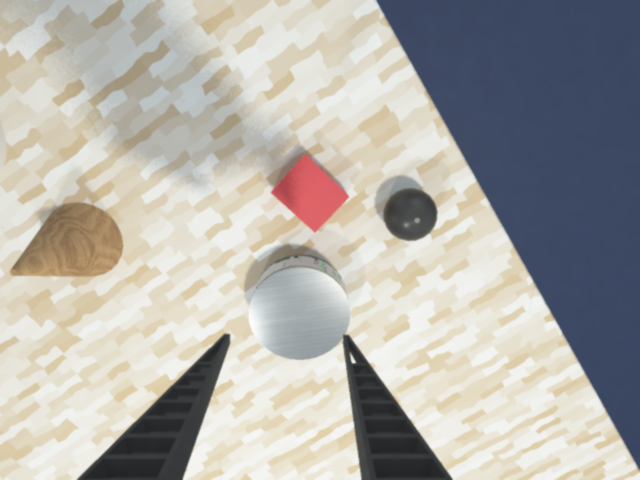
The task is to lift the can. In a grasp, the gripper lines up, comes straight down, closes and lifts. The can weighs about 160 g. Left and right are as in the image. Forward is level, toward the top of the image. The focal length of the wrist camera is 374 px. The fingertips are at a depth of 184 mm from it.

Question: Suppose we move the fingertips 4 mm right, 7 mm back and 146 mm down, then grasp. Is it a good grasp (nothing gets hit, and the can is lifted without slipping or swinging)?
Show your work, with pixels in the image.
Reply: Open fingertips: (270, 258) and (333, 259)
Their height above the table: 10 mm
Way in: clear.
The fingers overlap it by 25 mm from their tips.
They meet a corner or a slope.
That's too steep for friction to hold.
Answer: No.

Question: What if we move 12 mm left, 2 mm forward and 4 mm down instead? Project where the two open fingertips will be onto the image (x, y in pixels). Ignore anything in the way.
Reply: (208, 330) and (318, 331)

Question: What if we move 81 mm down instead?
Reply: (254, 278) and (333, 279)

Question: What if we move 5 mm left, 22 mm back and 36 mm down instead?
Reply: (237, 339) and (329, 340)

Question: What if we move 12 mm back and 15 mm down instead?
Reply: (237, 343) and (340, 344)

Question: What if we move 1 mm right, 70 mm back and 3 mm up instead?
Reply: (238, 458) and (342, 458)

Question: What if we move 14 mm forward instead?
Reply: (228, 311) and (343, 312)

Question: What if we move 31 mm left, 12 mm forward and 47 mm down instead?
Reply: (193, 279) and (285, 280)

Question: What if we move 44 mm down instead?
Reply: (245, 300) and (336, 301)
